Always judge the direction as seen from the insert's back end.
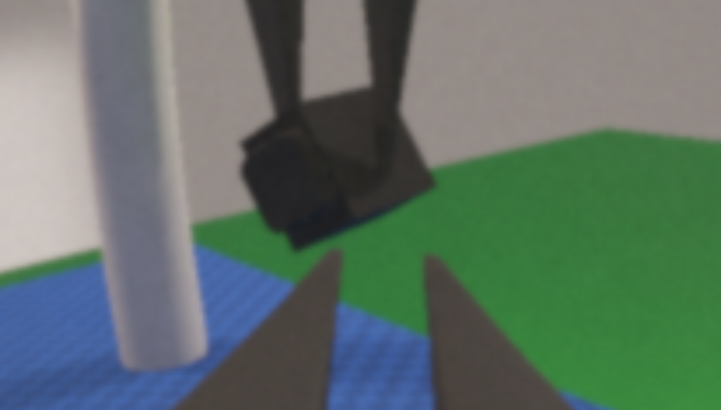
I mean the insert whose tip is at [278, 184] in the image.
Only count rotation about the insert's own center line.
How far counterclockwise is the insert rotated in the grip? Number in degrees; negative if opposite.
-18

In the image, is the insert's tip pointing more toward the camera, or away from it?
toward
